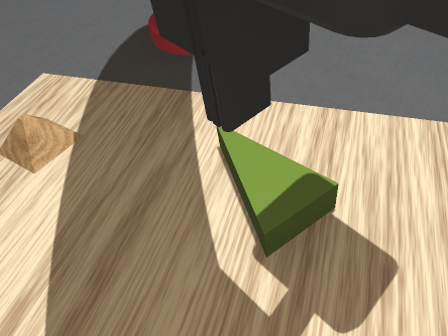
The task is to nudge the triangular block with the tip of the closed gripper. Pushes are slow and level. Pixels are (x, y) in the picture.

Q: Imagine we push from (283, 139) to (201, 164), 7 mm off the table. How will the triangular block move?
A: It slides, and turns counterclockwise by about 35° (seen from above).
